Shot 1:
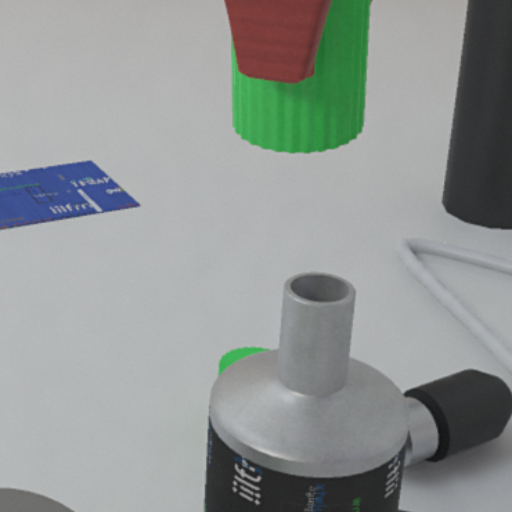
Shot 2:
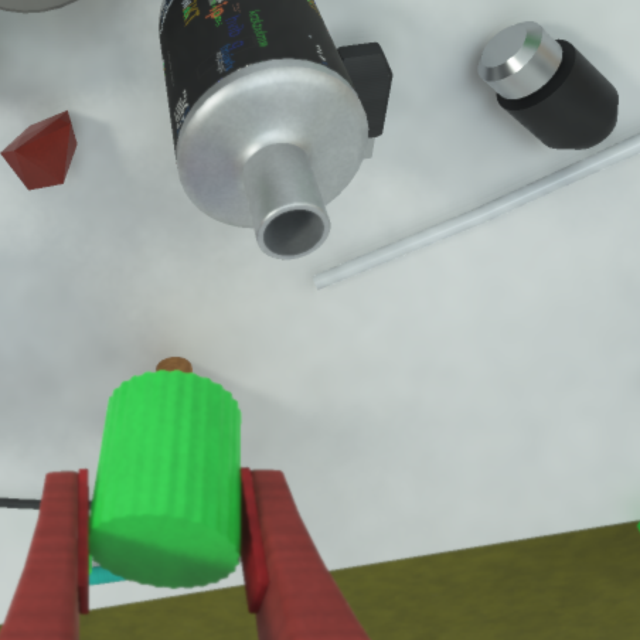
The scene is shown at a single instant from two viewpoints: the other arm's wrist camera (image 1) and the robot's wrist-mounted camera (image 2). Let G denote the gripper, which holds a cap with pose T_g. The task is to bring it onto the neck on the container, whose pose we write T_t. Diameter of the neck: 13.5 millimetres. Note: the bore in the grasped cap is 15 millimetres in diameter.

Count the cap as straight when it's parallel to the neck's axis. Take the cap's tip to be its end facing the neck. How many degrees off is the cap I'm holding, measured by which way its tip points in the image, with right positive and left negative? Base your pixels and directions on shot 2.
8°
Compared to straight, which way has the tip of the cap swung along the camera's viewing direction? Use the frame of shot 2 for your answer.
Away from the camera
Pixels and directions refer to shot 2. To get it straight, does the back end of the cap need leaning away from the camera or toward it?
Away from the camera
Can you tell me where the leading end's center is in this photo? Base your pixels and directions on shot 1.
(297,122)
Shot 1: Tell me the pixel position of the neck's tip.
(319,288)
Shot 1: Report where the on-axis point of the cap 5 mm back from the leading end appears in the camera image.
(298,92)
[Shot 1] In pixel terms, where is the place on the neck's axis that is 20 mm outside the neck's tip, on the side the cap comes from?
(329,189)
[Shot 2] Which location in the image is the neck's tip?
(293,233)
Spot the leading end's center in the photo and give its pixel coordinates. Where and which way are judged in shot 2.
(173,413)
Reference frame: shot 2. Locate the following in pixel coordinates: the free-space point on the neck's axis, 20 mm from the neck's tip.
(315,310)
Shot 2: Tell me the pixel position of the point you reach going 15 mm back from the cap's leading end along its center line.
(165,501)
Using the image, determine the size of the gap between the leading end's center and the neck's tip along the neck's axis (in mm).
41
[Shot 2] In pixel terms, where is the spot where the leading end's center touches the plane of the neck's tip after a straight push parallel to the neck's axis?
(156,237)
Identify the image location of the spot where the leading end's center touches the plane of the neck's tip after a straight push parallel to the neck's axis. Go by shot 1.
(279,352)
